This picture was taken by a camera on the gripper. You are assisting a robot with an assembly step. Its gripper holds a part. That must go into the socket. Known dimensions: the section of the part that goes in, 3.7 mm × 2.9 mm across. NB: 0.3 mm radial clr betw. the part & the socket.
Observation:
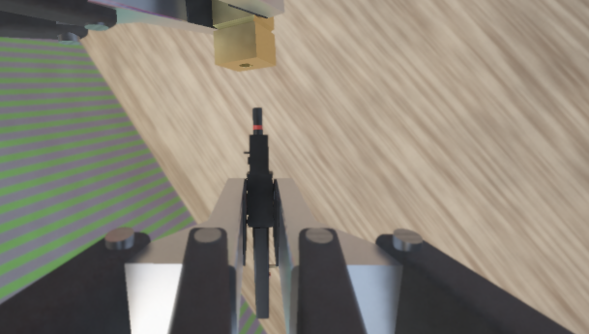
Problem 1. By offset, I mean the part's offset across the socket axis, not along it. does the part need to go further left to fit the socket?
yes

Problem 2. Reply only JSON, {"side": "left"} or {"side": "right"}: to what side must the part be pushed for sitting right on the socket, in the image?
{"side": "left"}

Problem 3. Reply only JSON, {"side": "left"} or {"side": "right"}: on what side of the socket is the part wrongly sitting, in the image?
{"side": "right"}

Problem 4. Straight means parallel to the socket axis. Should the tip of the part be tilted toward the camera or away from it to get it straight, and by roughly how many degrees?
Toward the camera, 2°

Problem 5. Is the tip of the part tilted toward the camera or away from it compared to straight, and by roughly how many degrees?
Away from the camera, 2°

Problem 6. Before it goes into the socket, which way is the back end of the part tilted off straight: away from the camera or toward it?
The back end is tilted 2° toward the camera.

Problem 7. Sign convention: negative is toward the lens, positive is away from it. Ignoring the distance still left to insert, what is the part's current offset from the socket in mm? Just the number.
5

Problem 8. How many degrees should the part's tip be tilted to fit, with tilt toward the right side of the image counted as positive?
-2°
